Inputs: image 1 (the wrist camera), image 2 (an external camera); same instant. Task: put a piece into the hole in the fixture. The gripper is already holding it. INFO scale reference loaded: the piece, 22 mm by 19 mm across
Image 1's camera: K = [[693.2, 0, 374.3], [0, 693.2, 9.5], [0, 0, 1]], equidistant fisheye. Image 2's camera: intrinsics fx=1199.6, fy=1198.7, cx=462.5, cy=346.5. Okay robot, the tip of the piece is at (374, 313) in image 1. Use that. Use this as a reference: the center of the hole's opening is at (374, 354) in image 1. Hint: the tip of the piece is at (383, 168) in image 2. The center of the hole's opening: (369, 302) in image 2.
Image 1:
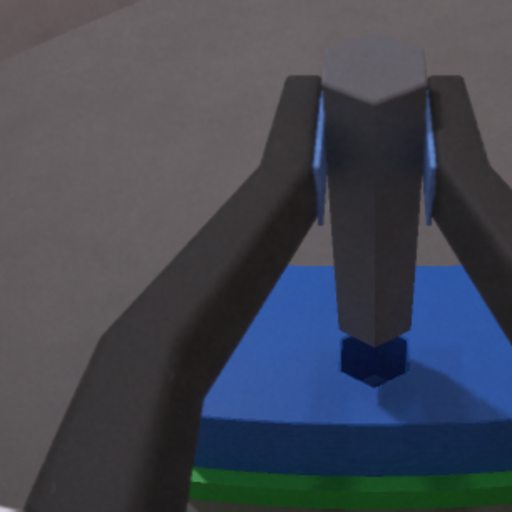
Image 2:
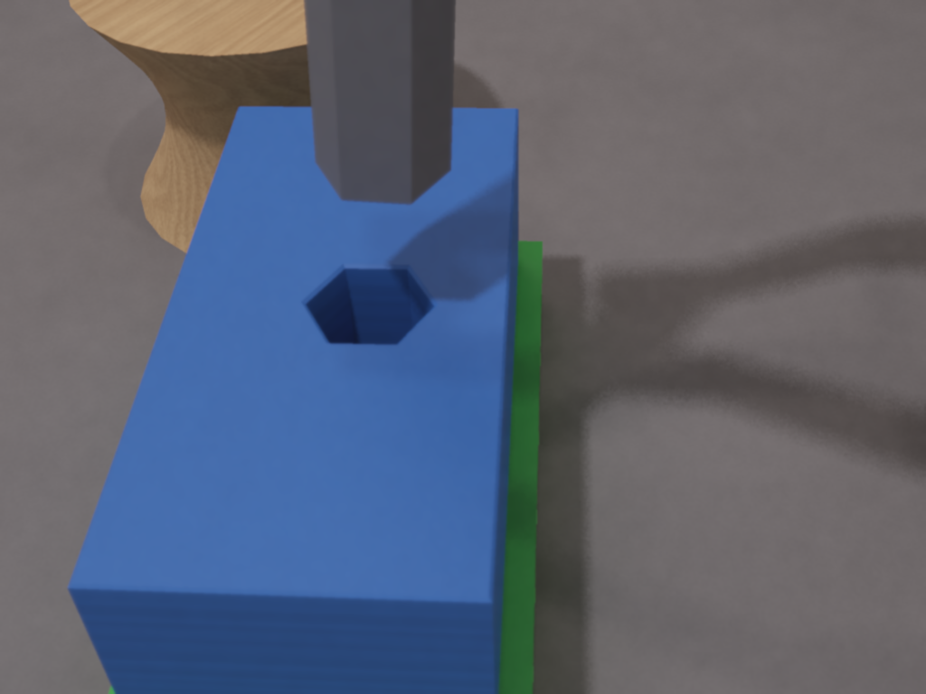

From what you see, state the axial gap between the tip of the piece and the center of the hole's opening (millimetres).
29.1 mm

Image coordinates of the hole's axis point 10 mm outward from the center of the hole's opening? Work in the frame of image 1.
(374, 337)

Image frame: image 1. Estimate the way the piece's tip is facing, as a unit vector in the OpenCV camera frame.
[0.00, 0.84, 0.54]

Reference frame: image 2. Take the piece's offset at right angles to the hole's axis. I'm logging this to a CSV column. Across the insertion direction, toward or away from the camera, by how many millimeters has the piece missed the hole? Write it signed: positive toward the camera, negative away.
0.7

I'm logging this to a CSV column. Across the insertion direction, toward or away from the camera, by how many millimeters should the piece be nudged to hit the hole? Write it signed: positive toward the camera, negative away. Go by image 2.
-0.7

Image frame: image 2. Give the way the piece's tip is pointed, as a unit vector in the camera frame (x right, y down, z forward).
[-0.03, 0.72, 0.70]

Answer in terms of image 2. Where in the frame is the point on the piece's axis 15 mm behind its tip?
(381, 87)

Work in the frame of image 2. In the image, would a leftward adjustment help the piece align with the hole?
Yes

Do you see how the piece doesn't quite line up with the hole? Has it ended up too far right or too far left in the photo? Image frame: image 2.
It's ended up too far right.

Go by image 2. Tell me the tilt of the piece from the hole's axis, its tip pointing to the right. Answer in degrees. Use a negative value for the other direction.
-3

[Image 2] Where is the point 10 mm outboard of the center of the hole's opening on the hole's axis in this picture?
(364, 259)

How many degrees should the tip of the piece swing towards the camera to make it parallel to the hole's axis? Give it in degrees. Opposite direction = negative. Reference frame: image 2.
1

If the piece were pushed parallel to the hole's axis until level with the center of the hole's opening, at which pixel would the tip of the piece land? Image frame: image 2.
(395, 302)

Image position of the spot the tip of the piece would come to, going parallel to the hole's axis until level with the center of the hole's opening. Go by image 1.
(374, 367)
